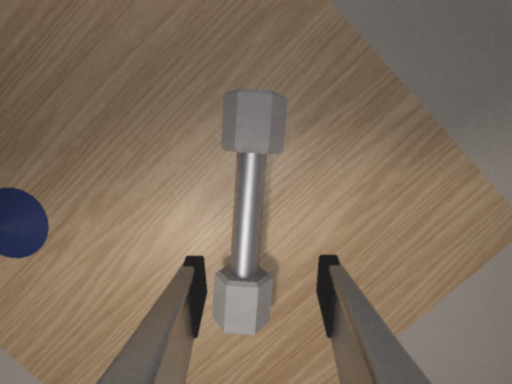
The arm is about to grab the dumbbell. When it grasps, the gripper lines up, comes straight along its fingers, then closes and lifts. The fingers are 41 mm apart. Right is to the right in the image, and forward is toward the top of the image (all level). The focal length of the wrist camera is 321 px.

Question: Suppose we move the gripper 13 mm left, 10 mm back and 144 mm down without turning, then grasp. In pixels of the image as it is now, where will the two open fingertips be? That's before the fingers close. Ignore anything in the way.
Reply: [219, 214] and [269, 213]

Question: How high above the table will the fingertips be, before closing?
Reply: 20 mm

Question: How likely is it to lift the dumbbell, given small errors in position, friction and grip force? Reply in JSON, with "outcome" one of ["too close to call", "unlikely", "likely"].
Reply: {"outcome": "too close to call"}

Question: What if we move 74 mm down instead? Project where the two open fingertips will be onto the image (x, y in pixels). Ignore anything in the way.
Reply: [226, 224] and [295, 223]

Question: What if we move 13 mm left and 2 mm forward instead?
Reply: [171, 269] and [281, 268]

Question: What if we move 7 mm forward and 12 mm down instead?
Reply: [210, 246] and [312, 245]

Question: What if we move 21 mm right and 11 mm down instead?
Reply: [263, 263] and [366, 263]
